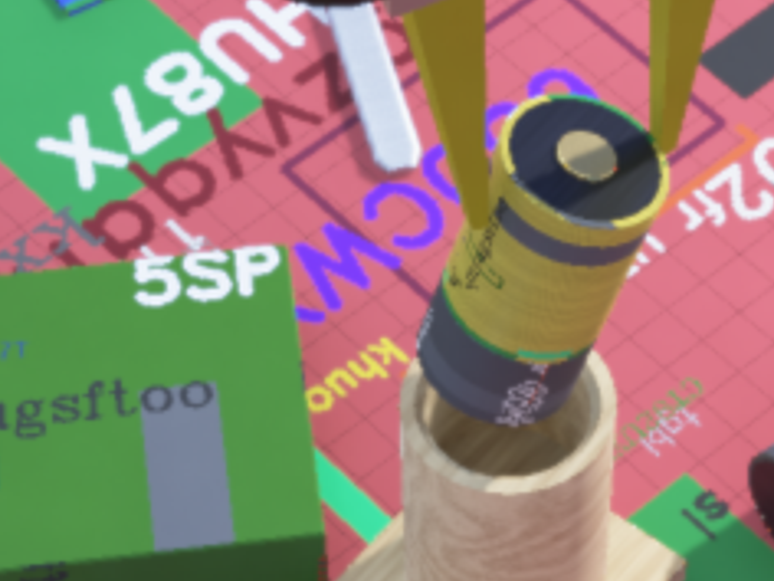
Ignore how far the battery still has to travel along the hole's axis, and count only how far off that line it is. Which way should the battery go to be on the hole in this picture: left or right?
right
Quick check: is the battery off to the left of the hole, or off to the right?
It's off to the left.
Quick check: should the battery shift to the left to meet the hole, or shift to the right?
It should shift to the right.
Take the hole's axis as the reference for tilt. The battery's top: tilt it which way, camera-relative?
Toward the camera.
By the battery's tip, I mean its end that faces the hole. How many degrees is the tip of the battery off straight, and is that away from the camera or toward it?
4°, toward the camera
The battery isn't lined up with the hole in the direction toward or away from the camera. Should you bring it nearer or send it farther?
Nearer
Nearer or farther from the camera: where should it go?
nearer
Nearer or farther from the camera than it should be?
farther
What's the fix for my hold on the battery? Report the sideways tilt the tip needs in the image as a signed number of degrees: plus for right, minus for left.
16°
